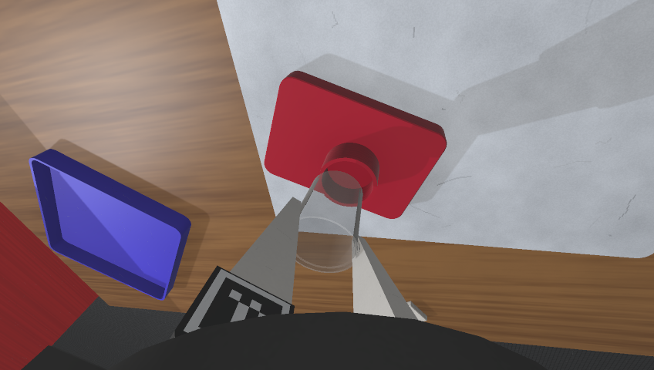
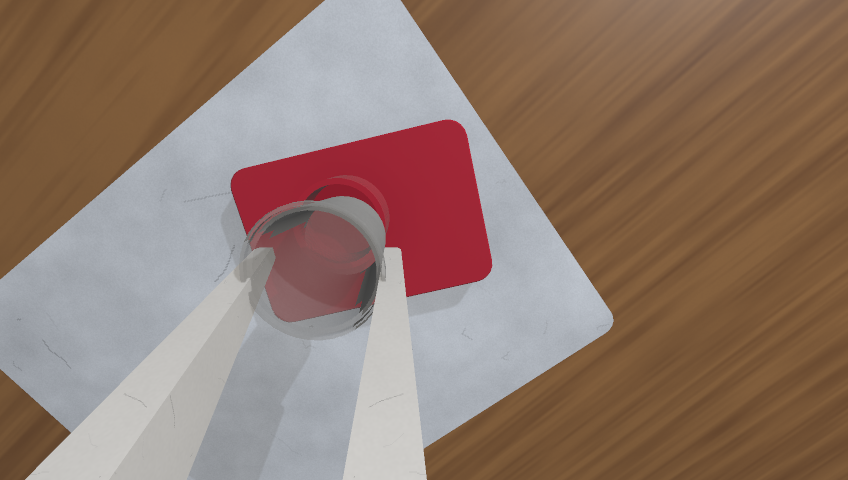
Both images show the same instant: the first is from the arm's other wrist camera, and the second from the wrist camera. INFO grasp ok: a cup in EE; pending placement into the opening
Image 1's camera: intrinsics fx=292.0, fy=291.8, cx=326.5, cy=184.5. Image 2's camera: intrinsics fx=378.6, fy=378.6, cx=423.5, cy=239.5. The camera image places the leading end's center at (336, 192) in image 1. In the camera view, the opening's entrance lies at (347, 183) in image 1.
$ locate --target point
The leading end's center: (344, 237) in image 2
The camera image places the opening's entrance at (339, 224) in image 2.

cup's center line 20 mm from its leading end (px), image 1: (329, 214)
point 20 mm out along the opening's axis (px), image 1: (341, 203)
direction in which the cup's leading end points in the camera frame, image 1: [0.22, -0.57, 0.79]
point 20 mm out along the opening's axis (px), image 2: (327, 235)
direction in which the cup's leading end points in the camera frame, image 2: [-0.01, -0.23, 0.97]
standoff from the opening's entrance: 16 mm
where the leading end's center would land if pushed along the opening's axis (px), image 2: (352, 228)
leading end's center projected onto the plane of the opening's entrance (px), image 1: (341, 177)
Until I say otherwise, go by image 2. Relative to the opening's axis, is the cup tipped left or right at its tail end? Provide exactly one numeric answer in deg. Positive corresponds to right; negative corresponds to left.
0
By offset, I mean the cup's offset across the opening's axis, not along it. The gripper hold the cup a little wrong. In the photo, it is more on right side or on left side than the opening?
Right side
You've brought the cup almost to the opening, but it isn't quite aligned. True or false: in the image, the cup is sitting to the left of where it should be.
False
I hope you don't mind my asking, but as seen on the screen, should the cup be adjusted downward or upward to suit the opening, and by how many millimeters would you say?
Upward, 2 mm
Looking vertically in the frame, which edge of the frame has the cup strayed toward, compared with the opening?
The bottom edge
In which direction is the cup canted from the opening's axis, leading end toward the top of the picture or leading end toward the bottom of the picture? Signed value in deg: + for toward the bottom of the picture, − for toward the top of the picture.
0
